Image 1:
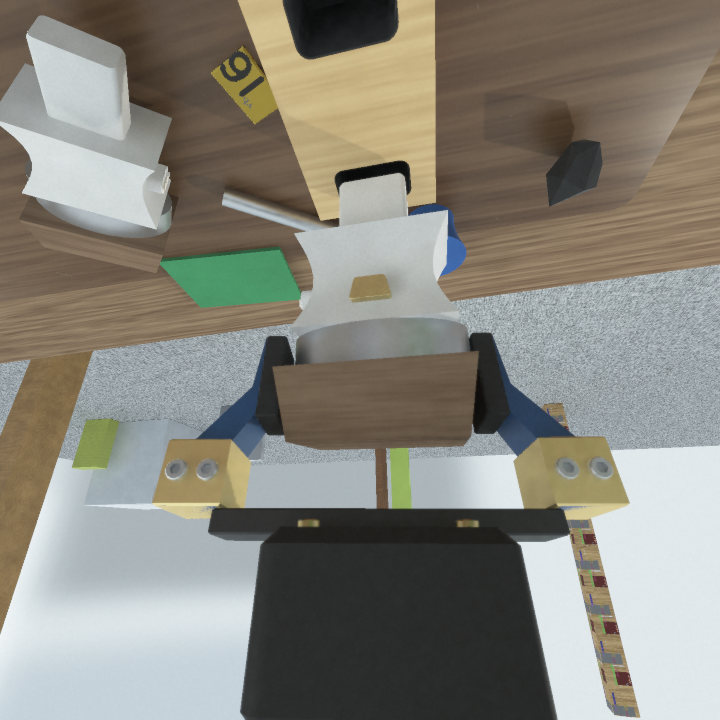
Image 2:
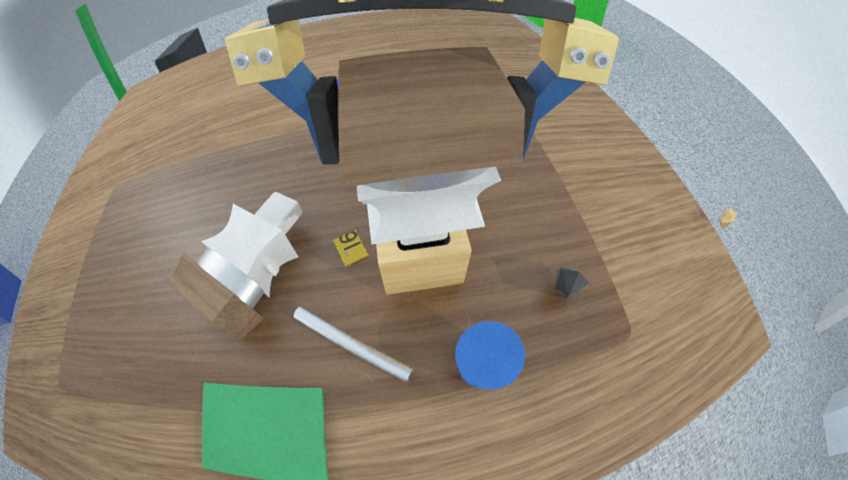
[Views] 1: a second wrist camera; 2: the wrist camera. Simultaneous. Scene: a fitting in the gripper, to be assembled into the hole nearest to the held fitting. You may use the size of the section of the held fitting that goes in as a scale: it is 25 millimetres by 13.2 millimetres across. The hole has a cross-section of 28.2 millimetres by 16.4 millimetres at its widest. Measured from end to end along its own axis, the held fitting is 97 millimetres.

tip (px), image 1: x=373, y=189
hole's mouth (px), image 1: x=373, y=184
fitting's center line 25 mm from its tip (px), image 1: x=375, y=244
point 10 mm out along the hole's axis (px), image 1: x=373, y=203
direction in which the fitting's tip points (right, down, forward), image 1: [-0.01, -0.95, 0.31]
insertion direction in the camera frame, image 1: [0.00, -0.90, 0.43]
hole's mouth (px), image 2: x=422, y=234
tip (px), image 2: x=422, y=231
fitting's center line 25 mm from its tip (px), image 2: x=422, y=207
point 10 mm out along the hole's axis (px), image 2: x=422, y=224
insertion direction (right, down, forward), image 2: [0.00, 0.55, 0.84]
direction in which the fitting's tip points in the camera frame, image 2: [-0.01, 0.44, 0.90]
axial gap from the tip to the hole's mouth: 3 mm
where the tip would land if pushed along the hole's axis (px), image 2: x=422, y=234
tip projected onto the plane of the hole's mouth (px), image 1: x=373, y=184
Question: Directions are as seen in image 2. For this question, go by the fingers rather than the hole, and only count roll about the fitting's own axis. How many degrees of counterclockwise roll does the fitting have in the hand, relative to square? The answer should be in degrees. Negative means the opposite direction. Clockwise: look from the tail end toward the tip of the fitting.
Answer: 10.3
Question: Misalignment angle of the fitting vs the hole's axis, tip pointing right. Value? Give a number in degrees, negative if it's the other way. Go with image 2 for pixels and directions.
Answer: -0.4
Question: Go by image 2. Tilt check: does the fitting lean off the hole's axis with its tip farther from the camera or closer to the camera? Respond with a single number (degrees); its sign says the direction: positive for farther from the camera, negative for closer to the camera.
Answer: 7.0
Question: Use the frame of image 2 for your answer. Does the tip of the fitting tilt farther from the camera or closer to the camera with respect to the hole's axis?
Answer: farther
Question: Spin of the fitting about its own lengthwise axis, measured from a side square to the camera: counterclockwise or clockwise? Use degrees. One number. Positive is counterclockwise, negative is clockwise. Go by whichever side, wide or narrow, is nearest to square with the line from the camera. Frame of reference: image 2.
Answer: 10.6
